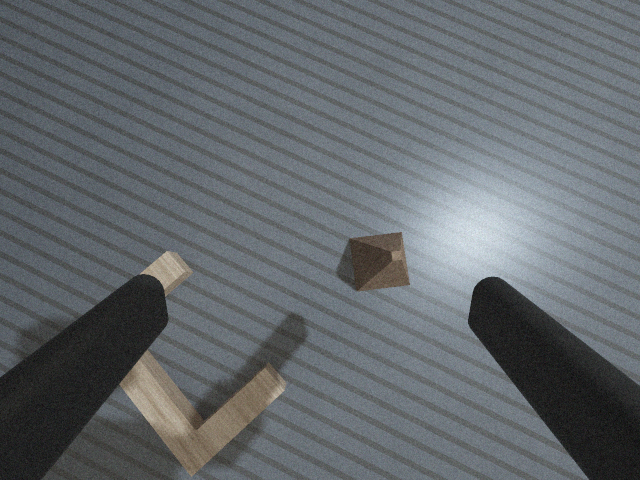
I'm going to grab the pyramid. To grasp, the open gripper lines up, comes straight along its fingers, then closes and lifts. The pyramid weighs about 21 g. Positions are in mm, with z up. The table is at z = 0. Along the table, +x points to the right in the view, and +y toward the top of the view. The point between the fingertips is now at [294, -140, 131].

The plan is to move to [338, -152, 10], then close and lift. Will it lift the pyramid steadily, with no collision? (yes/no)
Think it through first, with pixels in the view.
Open fingertips: [305, 308] and [453, 309]
Their height above the table: 10 mm
Way in: clear.
Between the pads: nothing. They close 10 mm to the side of it.
Answer: no
